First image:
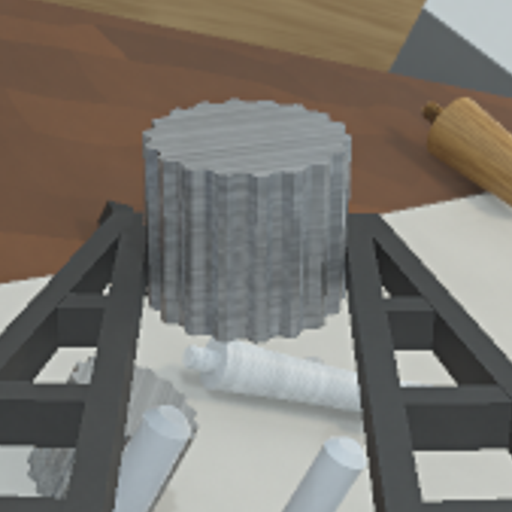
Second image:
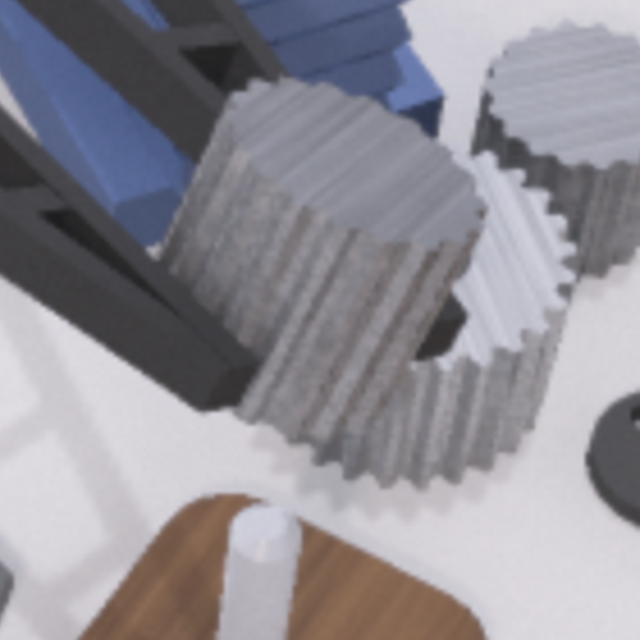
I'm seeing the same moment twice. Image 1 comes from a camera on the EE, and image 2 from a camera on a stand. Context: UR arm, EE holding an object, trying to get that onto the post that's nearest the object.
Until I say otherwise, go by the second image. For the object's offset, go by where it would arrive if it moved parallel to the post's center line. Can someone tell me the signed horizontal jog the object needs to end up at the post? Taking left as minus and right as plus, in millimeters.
+2.7 mm
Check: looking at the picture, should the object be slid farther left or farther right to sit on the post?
Farther right
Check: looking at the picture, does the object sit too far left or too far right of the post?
Too far left
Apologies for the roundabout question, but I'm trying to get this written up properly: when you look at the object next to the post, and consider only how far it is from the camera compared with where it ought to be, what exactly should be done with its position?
Move it closer to the camera
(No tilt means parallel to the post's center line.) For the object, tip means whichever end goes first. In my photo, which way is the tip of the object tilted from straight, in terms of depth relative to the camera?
Toward the camera
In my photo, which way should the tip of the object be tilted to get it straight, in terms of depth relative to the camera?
Away from the camera
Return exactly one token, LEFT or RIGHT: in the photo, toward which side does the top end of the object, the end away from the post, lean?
RIGHT
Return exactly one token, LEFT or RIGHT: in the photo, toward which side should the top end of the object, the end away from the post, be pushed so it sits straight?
LEFT
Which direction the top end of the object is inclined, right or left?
It is inclined to the right.
